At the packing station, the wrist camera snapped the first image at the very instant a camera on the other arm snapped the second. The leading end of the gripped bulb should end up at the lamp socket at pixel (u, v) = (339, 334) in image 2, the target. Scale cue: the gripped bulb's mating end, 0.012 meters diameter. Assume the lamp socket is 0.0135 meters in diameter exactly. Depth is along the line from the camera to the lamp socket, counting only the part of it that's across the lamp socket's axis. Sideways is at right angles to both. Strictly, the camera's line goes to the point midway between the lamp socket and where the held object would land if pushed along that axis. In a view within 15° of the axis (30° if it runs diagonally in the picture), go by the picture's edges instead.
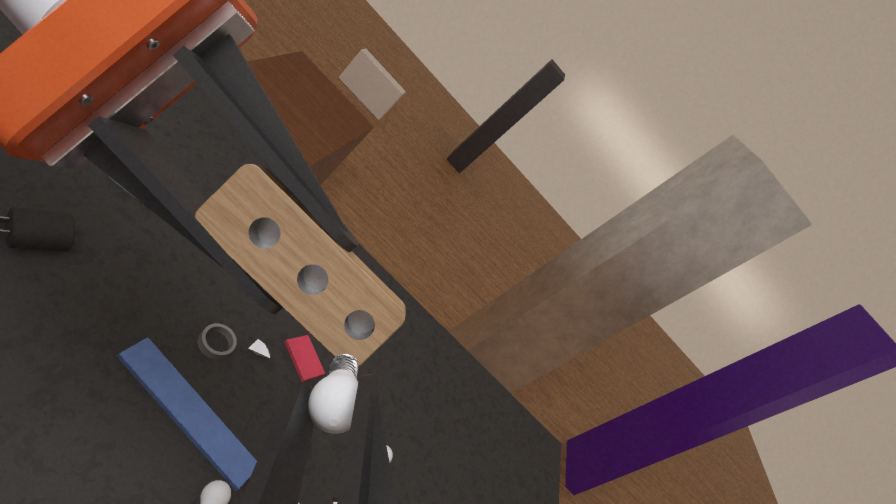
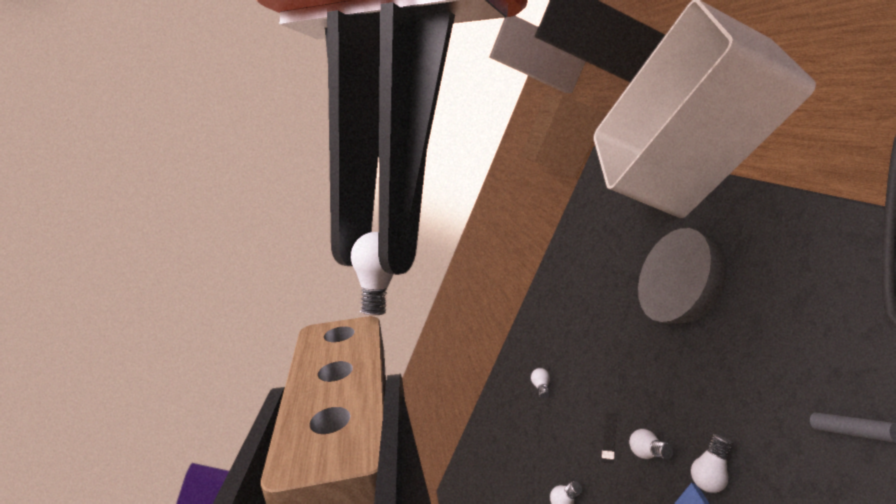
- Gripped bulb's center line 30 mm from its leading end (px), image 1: (335, 410)
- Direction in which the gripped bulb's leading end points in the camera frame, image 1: [-0.08, -0.36, 0.93]
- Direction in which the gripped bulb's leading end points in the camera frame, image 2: [-0.07, 0.99, 0.12]
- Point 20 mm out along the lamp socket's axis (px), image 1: (354, 337)
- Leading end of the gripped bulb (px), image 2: (373, 312)
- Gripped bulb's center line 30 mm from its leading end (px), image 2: (376, 246)
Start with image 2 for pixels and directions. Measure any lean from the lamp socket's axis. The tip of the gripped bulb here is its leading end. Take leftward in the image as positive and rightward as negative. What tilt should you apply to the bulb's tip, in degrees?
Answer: -12°
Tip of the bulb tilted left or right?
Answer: Left
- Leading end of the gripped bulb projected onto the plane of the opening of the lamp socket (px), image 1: (346, 361)
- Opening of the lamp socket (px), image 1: (359, 325)
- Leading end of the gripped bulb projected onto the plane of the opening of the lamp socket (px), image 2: (374, 320)
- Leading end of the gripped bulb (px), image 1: (344, 364)
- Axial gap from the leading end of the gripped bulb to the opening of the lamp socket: 4.3 mm
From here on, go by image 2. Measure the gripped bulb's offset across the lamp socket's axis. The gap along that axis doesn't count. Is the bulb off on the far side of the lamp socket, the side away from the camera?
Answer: Yes
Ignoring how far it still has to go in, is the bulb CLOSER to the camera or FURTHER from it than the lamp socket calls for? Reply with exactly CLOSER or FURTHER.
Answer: FURTHER
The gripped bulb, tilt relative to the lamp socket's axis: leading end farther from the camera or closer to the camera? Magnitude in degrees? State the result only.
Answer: Closer, 11°
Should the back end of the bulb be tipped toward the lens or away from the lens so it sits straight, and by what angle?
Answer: Toward the lens, 11°
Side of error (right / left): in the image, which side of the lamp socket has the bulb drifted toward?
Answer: Right
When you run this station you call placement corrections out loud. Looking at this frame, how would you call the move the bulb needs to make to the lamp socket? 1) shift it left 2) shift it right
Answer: 1
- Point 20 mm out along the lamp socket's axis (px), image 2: (331, 293)
